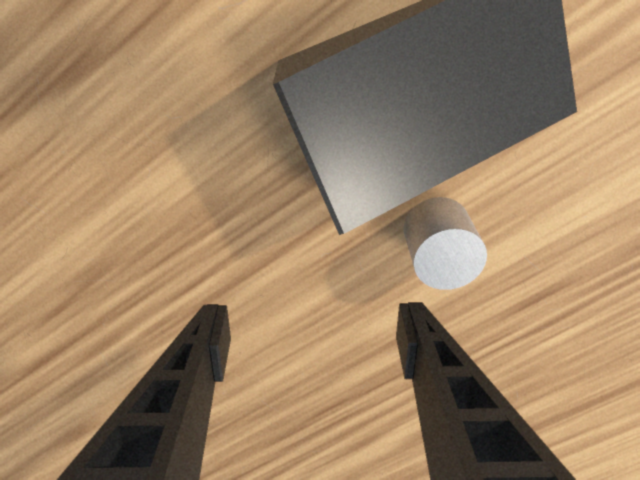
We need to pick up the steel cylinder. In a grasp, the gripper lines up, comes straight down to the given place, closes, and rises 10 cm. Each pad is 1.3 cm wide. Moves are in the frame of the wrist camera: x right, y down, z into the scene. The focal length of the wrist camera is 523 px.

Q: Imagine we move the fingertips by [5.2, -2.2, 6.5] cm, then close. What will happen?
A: It's held firmly, and lifts cleanly.

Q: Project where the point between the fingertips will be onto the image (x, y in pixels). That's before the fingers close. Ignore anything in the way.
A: [444, 242]
